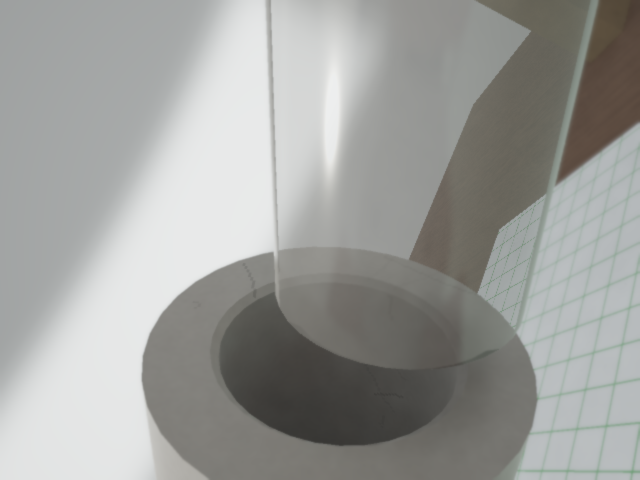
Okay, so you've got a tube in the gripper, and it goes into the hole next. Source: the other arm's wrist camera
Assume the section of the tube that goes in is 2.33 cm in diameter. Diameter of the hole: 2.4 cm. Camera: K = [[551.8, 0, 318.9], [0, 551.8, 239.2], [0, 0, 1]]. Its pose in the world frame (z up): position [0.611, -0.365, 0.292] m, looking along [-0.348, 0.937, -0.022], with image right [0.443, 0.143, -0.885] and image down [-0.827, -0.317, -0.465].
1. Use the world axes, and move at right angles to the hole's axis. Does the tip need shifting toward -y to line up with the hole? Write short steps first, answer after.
Move to the right ≈ -5.1 mm, along [0.38, 0.01, -0.93]
Move further from the camera ≈ -1.2 mm, along [0.16, 0.98, 0.08]
y: -5.1 × 0.01 + -1.2 × 0.98 = -1.2 mm
=> Yes
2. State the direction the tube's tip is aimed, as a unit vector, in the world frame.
[-0.89, 0.18, -0.41]
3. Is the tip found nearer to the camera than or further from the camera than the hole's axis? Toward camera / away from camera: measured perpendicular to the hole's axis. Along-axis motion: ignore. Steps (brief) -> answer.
Tip at x=396, y=294, hole at x=339, y=343
Gap along the axis ≈ 5.9 mm
Pushed straight in, it lands at x=389, y=341
Its miss has a component of 7.9 px further from the camera
Scale that way ≈ 6.39 px/mm
Offset = 7.9 / 6.39 = 1.2 mm
=> Further
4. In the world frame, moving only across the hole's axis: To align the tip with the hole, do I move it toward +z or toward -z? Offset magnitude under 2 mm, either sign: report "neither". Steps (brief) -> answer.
Move to the right ≈ -5.1 mm, along [0.38, 0.01, -0.93]
Move further from the camera ≈ -1.2 mm, along [0.16, 0.98, 0.08]
z: -5.1 × -0.93 + -1.2 × 0.08 = 4.6 mm
=> +z
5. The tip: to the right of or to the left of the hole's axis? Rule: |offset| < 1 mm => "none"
Right
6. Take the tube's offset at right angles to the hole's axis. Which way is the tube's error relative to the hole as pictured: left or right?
Right
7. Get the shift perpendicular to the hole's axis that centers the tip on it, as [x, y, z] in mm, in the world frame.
[-2.1, -1.3, 4.6]
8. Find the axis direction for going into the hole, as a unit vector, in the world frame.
[-0.91, 0.18, -0.37]
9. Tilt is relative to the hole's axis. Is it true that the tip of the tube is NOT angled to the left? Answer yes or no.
yes
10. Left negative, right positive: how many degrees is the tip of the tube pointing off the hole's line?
2°
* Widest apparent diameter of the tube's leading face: 221 px
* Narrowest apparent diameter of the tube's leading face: 126 px
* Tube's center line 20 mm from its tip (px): x=415, y=85
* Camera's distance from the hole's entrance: 5.7 cm
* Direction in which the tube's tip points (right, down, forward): [-0.01, 0.87, 0.49]
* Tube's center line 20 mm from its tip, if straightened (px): x=426, y=86
